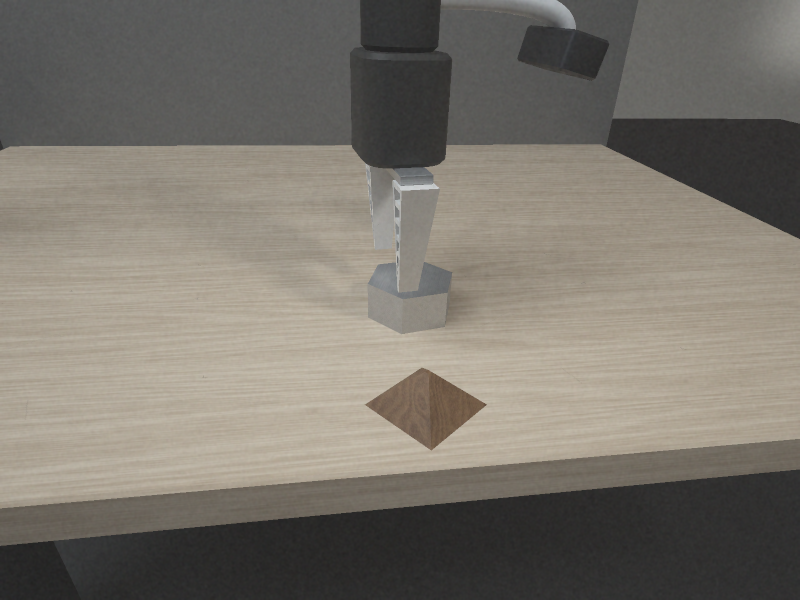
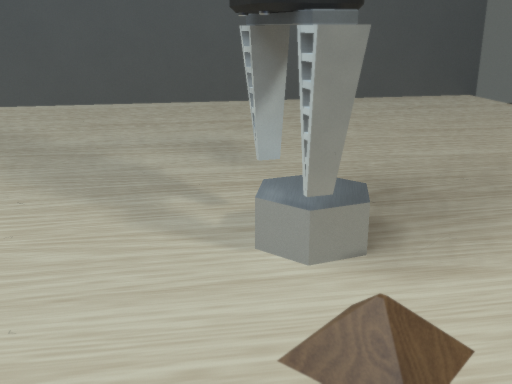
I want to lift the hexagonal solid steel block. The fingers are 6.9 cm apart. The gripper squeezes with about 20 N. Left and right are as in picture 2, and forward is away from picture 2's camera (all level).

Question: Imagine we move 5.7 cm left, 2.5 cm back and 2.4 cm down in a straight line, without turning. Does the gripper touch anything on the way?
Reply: No.
